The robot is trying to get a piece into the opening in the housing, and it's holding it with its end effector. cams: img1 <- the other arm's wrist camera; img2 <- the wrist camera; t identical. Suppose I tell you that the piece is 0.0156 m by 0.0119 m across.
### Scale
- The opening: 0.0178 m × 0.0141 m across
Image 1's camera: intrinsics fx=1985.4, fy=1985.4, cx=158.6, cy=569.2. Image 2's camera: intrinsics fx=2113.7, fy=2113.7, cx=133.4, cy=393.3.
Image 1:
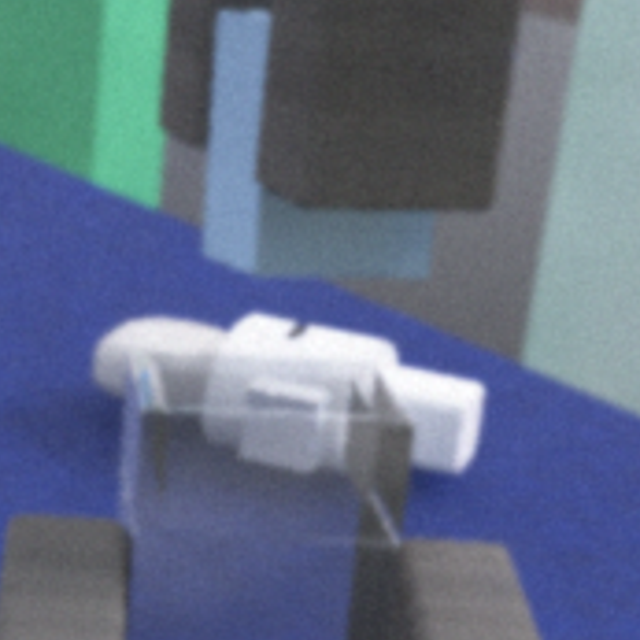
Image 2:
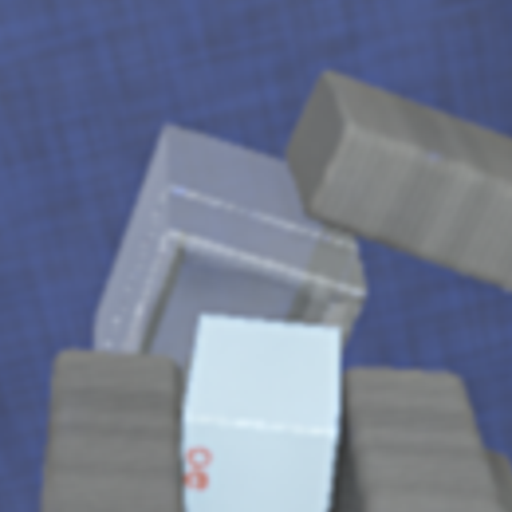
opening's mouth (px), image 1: [265, 382]
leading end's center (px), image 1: [313, 267]
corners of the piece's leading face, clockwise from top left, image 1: [202, 256], [368, 258], [428, 278], [253, 277]
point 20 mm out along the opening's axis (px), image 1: [286, 151]
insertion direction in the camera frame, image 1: [-0.07, 0.93, 0.37]
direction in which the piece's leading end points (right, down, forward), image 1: [-0.06, 0.96, 0.28]
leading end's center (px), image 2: [261, 403]
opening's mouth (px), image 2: [225, 370]
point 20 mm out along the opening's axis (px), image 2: [232, 475]
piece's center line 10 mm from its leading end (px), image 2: [256, 455]
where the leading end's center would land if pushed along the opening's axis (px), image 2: [256, 350]
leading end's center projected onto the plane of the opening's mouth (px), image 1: [301, 390]
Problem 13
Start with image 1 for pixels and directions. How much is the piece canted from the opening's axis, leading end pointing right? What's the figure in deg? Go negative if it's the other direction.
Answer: +1
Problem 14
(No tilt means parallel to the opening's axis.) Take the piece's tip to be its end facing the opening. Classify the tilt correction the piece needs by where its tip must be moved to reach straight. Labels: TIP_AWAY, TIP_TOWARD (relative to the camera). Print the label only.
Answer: TIP_AWAY
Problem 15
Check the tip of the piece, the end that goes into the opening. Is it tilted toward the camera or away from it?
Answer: Toward the camera
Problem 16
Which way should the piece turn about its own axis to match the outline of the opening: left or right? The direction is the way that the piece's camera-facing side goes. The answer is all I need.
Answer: left
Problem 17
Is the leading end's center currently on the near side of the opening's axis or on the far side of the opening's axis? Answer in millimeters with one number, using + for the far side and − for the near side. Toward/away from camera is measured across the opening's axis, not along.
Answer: -1.5
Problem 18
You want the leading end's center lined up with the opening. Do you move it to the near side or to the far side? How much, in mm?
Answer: 1.5 mm to the far side
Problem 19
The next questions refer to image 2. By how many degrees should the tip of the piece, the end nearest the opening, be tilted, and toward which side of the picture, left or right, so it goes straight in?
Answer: 5° to the left
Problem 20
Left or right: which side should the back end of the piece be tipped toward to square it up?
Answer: Right
